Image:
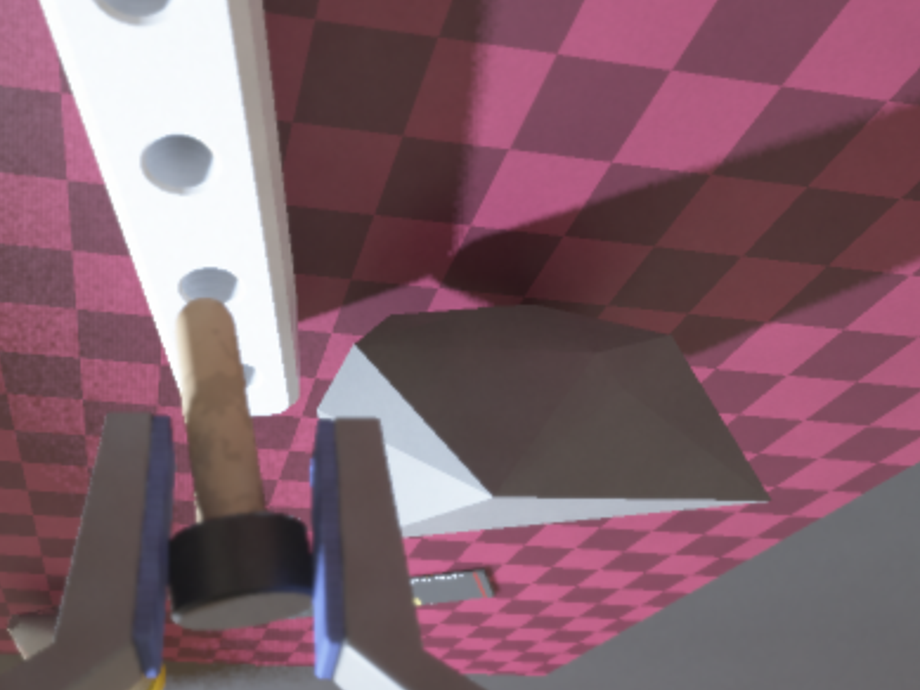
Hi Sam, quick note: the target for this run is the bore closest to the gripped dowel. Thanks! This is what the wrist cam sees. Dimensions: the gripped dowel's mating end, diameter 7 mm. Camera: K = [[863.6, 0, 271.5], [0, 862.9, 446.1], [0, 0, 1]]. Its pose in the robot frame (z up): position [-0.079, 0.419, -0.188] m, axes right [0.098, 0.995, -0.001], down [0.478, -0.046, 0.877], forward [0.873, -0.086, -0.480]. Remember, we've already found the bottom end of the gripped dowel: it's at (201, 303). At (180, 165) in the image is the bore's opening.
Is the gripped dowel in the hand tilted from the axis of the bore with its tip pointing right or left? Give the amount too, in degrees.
10° left

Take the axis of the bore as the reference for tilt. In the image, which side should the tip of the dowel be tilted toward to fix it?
Right

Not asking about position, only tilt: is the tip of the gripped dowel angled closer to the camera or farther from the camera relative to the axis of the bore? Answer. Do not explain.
closer

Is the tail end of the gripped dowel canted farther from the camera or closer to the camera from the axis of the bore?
farther

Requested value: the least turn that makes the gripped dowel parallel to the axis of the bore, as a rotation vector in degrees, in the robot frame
[8, -6, 0]

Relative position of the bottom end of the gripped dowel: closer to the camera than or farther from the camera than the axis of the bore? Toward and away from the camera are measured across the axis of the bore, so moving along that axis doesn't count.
farther

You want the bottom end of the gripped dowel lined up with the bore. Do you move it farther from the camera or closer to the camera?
closer

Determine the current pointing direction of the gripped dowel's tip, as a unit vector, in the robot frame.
[-0.11, -0.15, -0.98]

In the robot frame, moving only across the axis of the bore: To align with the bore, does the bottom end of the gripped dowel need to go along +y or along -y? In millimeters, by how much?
2.3 mm -y
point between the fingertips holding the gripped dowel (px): (243, 442)
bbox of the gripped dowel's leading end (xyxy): [186, 295, 215, 311]
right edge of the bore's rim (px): (216, 169)
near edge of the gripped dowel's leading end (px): (202, 295)
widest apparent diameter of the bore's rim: 72 px
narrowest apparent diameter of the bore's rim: 54 px
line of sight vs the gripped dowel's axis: 57°
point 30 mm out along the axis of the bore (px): (164, 383)
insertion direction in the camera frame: [0.00, -0.88, 0.48]
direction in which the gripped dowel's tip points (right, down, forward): [-0.16, -0.91, 0.39]
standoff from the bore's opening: 16.6 mm
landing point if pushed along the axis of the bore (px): (206, 193)
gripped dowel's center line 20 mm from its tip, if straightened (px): (193, 462)
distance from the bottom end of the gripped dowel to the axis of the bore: 5.2 mm
